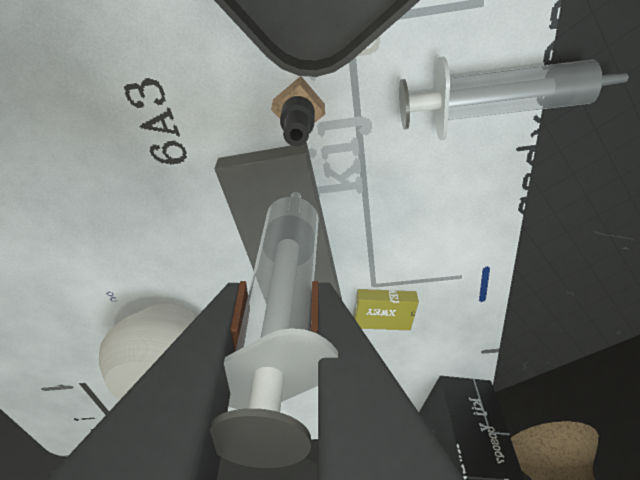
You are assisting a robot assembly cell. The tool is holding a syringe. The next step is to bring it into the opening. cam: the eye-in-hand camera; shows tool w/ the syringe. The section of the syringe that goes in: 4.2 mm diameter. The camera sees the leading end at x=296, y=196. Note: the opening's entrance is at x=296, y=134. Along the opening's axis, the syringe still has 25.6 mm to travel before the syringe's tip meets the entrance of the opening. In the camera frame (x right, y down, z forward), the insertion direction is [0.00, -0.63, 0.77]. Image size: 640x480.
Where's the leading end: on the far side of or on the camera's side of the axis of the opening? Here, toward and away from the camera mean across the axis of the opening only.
far side
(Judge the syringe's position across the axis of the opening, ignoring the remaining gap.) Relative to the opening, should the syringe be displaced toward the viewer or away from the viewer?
Toward the viewer
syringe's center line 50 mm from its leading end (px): x=280, y=302
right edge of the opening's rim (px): x=302, y=135
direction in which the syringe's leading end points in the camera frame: [0.04, -0.62, 0.78]
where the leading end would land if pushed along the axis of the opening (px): x=298, y=159
